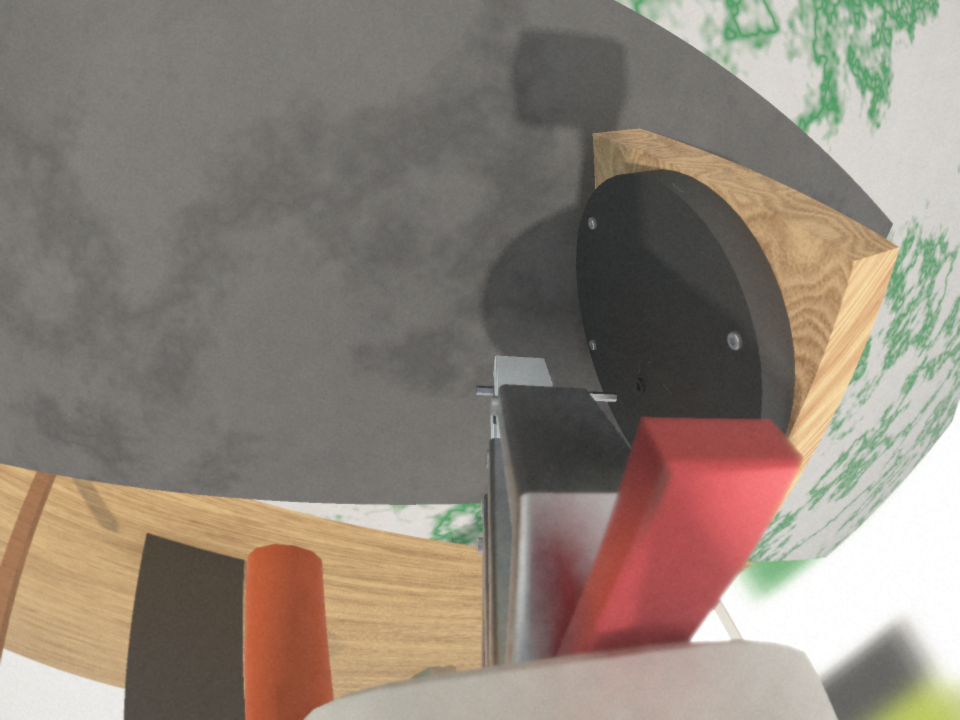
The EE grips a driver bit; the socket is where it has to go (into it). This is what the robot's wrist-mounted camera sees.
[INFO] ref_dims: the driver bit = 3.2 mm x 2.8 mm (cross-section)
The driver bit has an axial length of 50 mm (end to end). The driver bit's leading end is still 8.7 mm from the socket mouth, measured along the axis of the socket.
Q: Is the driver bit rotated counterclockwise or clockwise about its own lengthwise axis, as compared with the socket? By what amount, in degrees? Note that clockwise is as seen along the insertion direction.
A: Hard to tell from this view: somewhere between 24° clockwise and 28° counterclockwise. I'd look again from closer, or from another side.

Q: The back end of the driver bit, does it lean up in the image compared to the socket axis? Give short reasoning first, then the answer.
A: Tip at (616, 397)
30 mm back along its center line: (533, 393)
If it were straight, that would be at (538, 422)
The difference has a component of 29.7 px up in the image
At about 2.91 px/mm, that's 29.7 / 2.91 = 10.2 mm
Its back end leans asin(10.2 / 30) = 20° that way, so its tip points down in the image
So: yes

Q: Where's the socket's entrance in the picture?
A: (638, 386)

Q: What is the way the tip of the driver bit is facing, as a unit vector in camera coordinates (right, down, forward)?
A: [1.00, 0.06, 0.03]

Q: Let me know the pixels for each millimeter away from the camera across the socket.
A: 1.2

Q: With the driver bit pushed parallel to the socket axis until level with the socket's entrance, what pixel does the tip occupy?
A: (636, 390)

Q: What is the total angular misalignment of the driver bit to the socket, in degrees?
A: 20
